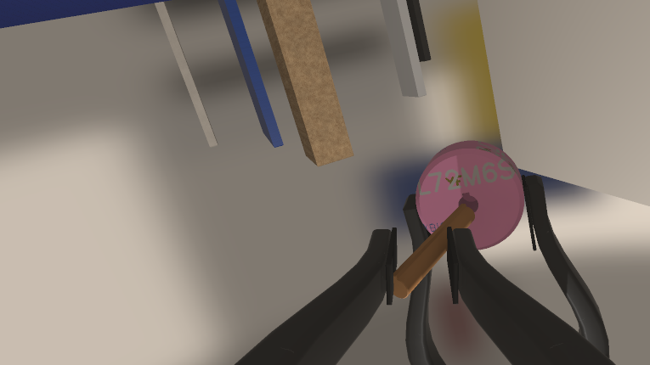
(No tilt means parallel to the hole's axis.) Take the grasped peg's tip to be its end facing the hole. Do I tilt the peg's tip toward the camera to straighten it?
No.

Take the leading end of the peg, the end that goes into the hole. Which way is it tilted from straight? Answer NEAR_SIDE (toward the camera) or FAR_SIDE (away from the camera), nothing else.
NEAR_SIDE

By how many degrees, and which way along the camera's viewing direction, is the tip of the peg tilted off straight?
12° toward the camera

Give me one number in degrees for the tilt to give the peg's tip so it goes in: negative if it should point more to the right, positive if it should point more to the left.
+18°

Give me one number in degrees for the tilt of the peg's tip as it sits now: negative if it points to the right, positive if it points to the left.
-18°

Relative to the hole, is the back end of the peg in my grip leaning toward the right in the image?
No

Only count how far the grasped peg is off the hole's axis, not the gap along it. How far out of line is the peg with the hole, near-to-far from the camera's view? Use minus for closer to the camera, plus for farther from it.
+1.4 mm
